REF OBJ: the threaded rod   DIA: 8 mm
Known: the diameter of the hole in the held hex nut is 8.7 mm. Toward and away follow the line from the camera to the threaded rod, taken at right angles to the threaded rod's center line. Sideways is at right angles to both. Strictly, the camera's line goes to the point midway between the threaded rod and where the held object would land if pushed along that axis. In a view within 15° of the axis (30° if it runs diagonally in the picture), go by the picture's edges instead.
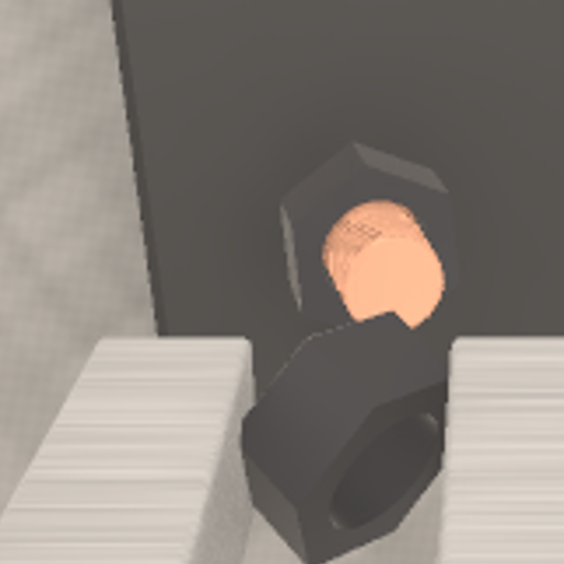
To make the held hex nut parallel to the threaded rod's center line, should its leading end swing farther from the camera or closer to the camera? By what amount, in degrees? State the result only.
Farther, 35°
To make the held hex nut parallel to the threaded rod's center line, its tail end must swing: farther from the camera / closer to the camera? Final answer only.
Closer
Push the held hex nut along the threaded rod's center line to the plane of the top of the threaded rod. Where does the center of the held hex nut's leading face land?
(275, 290)
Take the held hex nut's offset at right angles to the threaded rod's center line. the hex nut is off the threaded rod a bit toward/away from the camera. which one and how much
toward, 4 mm
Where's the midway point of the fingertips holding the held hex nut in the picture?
(353, 423)
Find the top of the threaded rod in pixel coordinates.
(394, 285)
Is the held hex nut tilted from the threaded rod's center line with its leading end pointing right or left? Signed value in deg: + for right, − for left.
-17
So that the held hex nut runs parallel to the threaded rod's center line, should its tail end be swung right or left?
Left
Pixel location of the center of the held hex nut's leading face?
(317, 400)
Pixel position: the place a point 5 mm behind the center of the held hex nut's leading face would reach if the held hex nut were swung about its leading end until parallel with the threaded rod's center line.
(330, 435)
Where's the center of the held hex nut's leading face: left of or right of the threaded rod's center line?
Left
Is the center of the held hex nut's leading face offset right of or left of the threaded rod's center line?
Left
